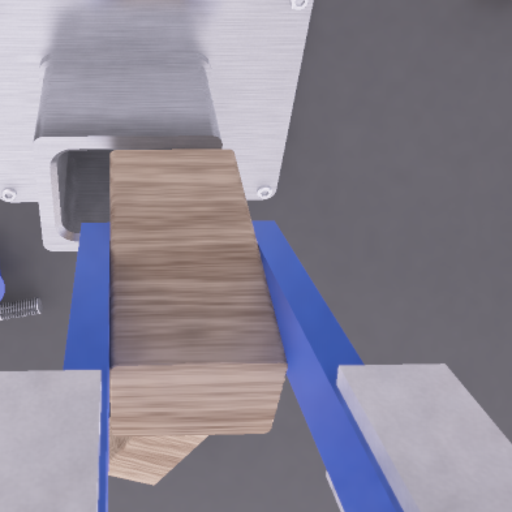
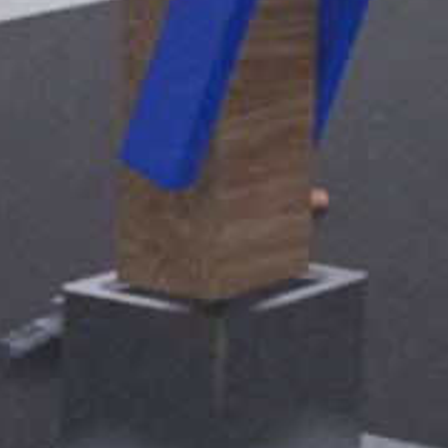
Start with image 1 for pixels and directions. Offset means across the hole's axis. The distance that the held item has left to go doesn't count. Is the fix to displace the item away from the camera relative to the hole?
Yes
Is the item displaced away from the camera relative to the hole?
No
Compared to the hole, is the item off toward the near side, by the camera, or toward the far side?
Toward the near side, 7.5 mm.
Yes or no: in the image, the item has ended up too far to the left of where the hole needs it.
No
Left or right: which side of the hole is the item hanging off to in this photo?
right
